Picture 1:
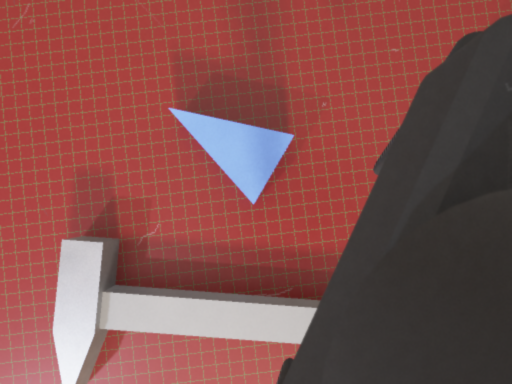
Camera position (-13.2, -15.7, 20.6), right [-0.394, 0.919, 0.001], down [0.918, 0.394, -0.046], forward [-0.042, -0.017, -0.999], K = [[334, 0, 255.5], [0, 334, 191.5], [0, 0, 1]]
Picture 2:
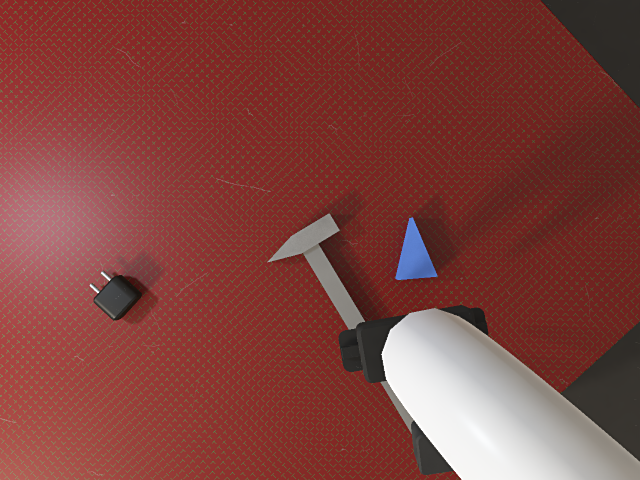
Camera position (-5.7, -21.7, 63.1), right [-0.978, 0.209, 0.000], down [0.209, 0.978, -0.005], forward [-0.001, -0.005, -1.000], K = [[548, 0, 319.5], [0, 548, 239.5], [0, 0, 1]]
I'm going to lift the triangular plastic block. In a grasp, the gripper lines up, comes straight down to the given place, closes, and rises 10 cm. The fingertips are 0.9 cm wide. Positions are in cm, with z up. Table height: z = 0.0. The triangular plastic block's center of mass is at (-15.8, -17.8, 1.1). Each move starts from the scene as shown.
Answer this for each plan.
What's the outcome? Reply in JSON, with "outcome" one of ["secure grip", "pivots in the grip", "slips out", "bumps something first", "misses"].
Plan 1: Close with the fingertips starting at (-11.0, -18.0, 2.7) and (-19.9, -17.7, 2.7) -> {"outcome": "misses"}
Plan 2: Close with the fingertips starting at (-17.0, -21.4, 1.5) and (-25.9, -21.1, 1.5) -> {"outcome": "bumps something first"}
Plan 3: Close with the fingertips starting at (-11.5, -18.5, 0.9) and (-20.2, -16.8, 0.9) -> {"outcome": "secure grip"}
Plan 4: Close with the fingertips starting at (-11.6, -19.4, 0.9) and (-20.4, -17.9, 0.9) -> {"outcome": "secure grip"}
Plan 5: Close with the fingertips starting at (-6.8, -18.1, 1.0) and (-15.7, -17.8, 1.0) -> {"outcome": "bumps something first"}
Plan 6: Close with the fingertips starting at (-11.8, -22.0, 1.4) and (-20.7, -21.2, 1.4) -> {"outcome": "secure grip"}
